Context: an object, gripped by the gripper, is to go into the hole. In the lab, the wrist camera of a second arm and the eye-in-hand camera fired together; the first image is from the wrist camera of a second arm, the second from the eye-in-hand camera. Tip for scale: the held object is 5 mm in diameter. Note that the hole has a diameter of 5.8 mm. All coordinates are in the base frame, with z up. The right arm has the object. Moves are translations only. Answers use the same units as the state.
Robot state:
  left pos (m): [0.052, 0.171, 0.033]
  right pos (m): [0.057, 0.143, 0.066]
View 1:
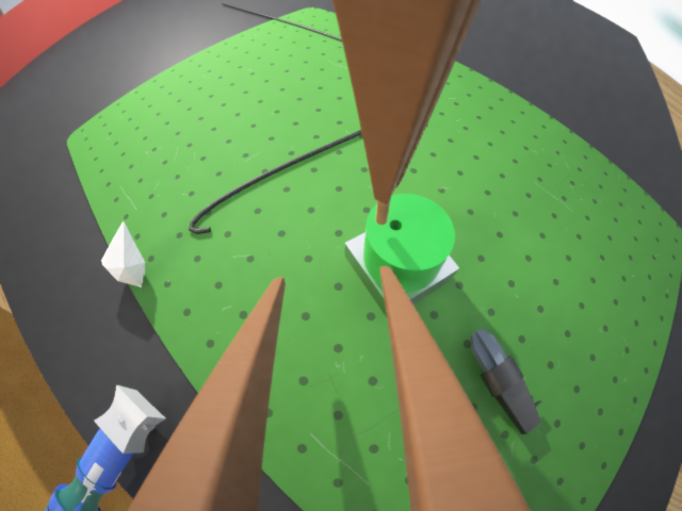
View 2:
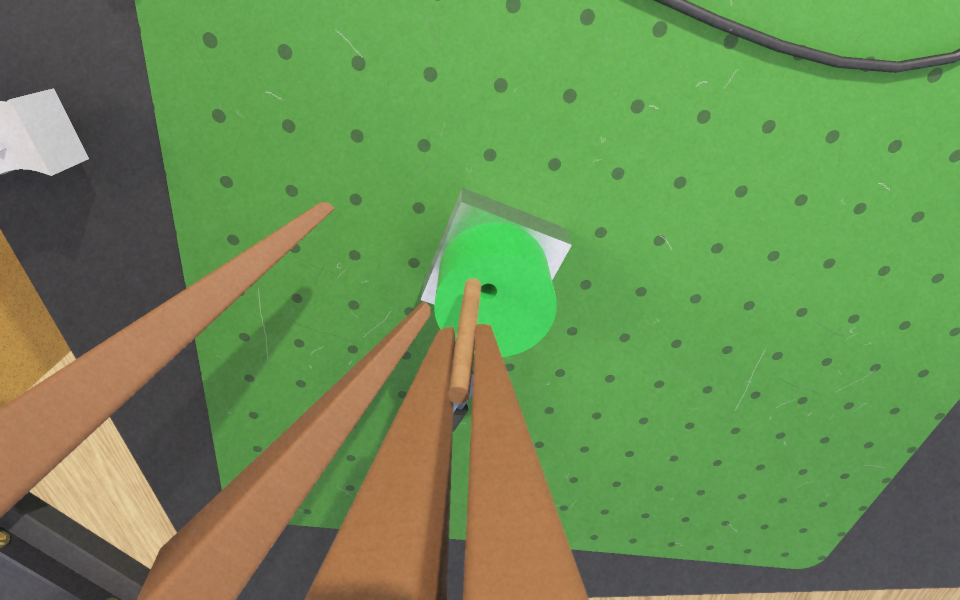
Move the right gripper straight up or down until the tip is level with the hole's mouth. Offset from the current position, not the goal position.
[0.000, 0.000, -0.005]
